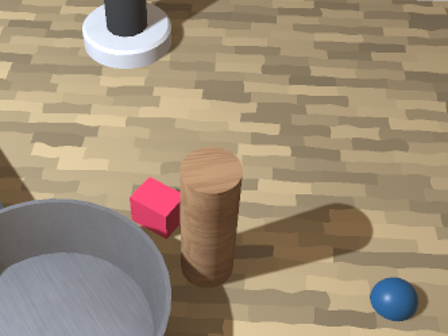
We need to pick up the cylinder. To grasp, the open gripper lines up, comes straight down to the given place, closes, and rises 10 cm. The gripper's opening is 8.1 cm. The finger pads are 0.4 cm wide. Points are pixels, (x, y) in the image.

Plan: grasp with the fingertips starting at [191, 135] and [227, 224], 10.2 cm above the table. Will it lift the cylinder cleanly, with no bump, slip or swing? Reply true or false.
true
